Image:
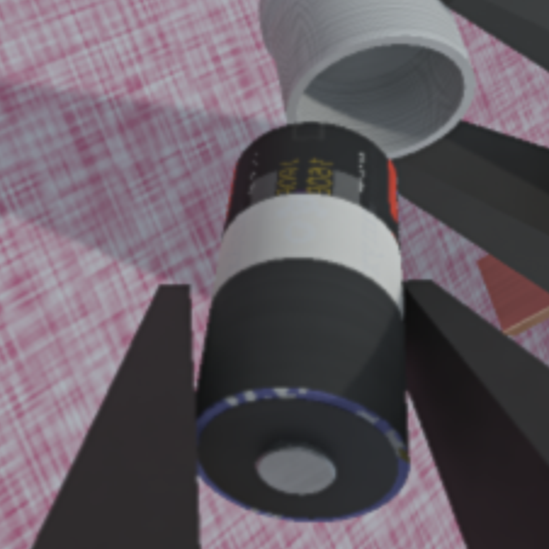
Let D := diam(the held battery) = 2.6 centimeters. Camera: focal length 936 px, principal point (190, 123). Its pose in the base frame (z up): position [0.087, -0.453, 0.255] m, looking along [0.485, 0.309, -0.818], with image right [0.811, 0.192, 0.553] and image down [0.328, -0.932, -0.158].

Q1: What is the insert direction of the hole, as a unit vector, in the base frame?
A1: [0.00, 0.89, -0.45]

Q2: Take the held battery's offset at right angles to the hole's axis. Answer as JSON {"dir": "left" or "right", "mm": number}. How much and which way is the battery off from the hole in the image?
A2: {"dir": "left", "mm": 13.6}

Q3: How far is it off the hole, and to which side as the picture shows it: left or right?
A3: 13.6 mm to the left

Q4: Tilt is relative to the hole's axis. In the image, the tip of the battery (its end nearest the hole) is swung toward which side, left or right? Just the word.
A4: right

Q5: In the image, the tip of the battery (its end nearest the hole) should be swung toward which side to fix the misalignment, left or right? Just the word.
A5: left

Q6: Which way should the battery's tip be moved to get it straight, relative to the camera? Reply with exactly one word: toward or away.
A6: toward

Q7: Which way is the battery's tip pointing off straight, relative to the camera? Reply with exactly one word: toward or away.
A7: away

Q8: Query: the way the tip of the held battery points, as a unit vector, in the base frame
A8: [0.31, 0.82, -0.47]

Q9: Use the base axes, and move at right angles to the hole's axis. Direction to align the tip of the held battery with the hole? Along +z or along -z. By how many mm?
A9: +z, 7.8 mm

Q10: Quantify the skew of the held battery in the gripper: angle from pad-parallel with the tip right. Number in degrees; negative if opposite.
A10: +9

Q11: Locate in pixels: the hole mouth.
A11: (380, 104)

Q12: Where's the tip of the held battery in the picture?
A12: (313, 186)

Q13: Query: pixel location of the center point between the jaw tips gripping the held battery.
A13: (293, 317)

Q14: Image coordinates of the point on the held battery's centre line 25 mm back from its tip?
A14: (306, 303)

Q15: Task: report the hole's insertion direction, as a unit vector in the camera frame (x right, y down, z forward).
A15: [-0.08, -0.76, 0.65]

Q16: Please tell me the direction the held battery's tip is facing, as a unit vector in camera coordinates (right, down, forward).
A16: [0.15, -0.59, 0.79]

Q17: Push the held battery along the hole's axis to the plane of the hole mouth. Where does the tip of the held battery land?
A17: (298, 111)

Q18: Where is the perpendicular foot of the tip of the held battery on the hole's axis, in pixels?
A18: (401, 177)
